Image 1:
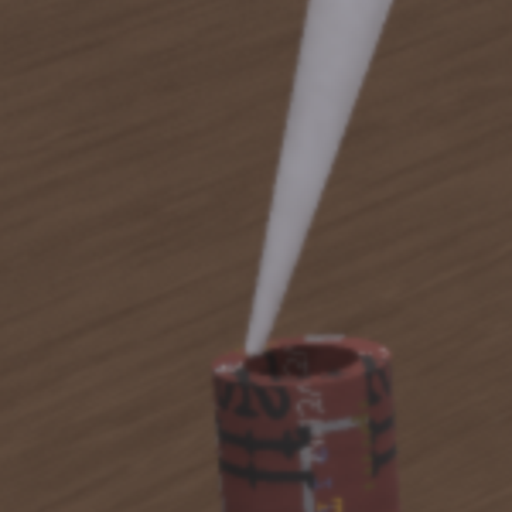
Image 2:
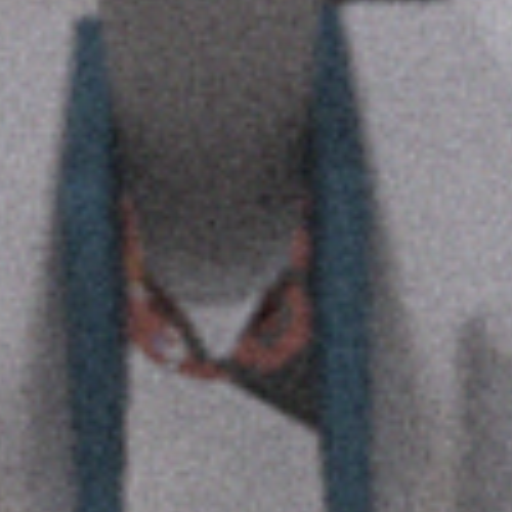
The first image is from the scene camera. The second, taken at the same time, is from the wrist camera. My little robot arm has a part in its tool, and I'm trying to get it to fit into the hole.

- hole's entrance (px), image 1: [301, 360]
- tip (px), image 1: [253, 352]
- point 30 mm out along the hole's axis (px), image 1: [281, 72]
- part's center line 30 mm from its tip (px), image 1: [332, 64]
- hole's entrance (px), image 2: [216, 267]
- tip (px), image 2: [219, 348]
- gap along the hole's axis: 2.2 mm
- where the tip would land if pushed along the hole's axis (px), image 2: [221, 342]
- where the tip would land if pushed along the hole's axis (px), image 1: [254, 373]
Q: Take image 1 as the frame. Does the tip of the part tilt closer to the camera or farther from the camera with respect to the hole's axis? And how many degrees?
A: closer, 10°
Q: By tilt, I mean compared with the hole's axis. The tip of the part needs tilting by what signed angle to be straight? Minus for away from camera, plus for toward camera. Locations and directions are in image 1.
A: -10°
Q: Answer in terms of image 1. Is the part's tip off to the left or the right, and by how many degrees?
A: The left, 19°
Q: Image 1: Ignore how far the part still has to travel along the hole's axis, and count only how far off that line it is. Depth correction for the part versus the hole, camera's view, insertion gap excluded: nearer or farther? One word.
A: farther
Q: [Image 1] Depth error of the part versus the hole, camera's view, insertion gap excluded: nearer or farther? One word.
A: nearer
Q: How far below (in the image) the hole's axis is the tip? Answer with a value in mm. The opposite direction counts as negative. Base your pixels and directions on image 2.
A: 6.0
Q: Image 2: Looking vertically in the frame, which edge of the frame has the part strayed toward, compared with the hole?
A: The bottom edge
